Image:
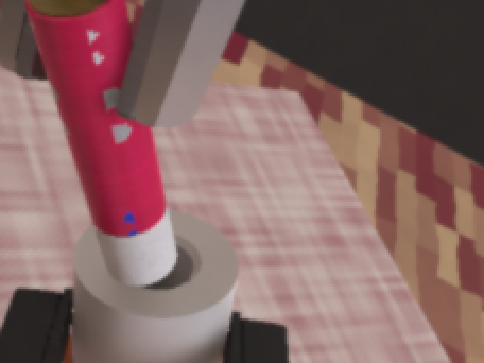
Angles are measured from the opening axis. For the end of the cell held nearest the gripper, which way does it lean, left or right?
left
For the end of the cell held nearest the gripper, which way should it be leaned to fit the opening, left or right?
right
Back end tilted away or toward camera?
toward
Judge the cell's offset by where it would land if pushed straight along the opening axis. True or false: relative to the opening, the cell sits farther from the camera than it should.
False
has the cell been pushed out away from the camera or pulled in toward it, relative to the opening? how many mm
pulled in toward the camera, 5.0 mm
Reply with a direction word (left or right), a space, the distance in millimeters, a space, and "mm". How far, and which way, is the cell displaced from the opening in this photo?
left 2.3 mm
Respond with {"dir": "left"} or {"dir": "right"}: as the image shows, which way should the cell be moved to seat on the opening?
{"dir": "right"}
